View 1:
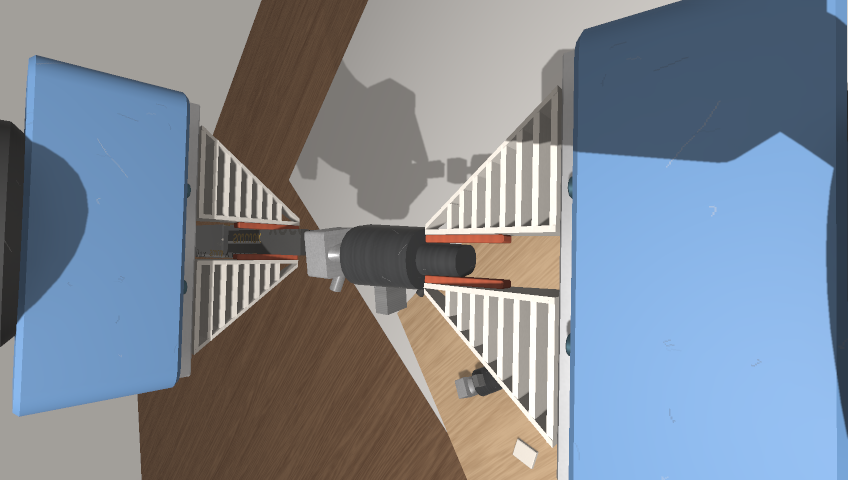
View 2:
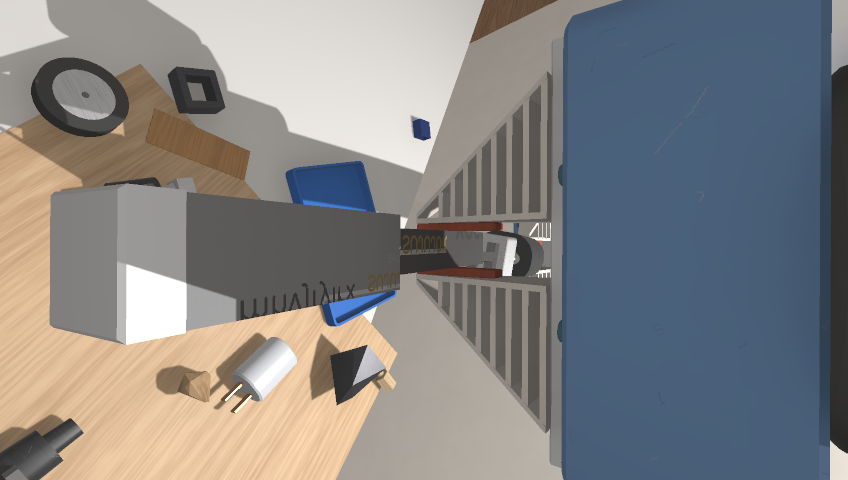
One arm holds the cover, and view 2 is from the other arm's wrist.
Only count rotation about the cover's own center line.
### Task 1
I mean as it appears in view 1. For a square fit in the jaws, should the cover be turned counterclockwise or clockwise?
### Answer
Clockwise
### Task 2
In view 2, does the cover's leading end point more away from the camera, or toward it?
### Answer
Toward
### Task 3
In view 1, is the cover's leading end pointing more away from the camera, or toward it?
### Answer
Away
